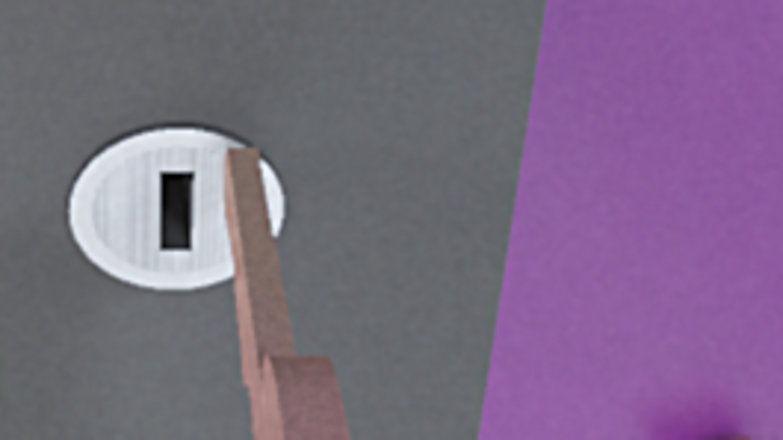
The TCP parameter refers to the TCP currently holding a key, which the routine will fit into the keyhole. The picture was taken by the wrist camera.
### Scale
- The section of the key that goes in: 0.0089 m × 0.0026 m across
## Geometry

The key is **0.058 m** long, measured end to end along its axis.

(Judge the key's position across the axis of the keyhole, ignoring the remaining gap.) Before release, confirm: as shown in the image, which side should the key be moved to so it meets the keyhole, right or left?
Left
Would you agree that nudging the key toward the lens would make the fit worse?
Yes
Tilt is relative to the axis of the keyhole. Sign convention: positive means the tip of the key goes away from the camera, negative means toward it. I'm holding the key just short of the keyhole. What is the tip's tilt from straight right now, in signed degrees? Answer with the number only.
8
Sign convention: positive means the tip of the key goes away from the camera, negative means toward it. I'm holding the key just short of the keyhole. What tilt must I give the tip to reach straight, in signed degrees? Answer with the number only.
-8
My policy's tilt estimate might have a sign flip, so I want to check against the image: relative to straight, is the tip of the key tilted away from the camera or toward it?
The tip is tilted away from the camera.
